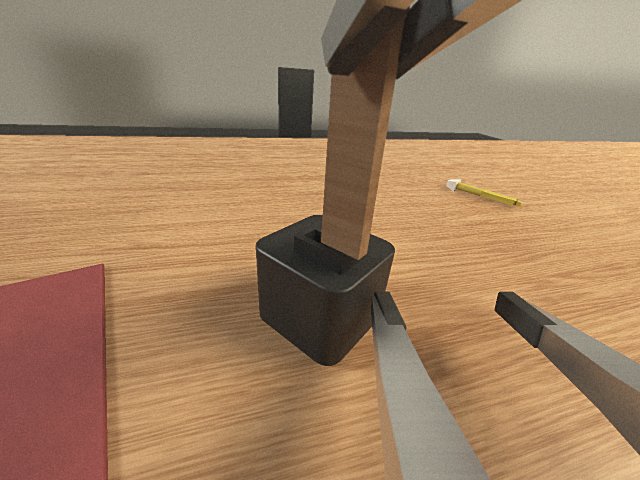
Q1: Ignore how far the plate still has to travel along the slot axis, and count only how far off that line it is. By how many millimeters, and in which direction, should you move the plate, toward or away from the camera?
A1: 5.1 mm away from the camera
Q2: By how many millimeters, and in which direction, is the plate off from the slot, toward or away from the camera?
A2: 5.1 mm toward the camera
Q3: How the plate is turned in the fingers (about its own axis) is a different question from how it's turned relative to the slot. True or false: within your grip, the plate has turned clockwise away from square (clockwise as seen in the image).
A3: False
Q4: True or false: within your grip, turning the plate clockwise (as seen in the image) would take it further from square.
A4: False
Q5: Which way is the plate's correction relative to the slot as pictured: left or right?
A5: Left
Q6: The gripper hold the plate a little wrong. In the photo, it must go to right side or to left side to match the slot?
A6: Left side
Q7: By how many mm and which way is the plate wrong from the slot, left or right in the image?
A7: 7.4 mm right
